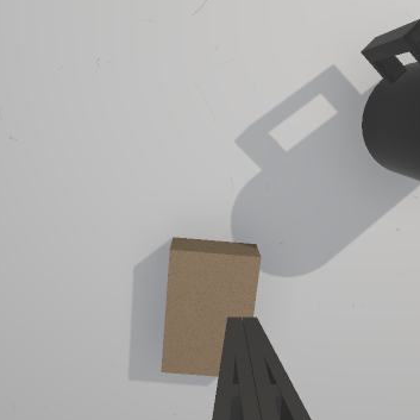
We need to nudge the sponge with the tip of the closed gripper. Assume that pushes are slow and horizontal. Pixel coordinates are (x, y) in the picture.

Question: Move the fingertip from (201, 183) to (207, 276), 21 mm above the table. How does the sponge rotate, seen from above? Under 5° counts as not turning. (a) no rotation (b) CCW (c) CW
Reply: a
